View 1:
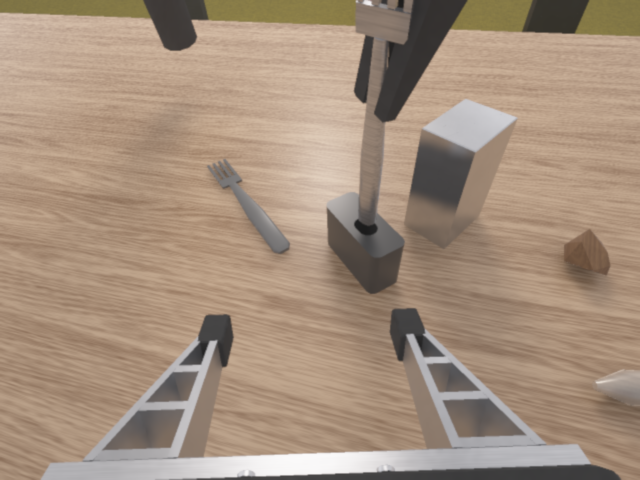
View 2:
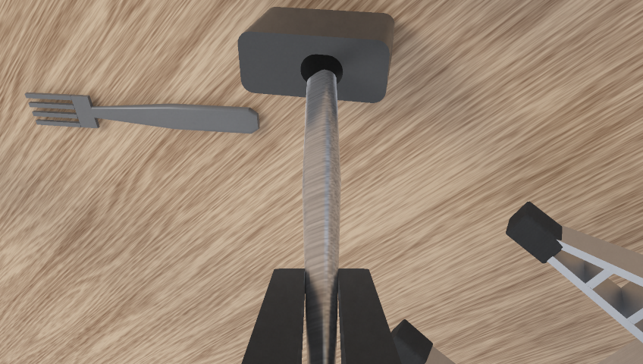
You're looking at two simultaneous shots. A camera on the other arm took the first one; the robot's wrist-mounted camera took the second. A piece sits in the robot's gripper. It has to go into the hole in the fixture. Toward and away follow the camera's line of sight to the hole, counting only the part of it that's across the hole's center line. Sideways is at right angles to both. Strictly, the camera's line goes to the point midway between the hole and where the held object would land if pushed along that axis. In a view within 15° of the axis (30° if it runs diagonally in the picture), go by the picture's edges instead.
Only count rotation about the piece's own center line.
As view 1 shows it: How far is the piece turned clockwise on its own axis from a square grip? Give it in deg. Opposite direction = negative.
-30
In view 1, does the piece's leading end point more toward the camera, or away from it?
Away
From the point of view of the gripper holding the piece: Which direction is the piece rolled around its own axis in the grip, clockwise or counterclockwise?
Counterclockwise
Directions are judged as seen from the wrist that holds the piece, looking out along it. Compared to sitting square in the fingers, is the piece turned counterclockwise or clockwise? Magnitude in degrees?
Counterclockwise, 30°
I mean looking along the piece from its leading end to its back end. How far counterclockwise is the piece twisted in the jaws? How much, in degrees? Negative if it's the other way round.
-30
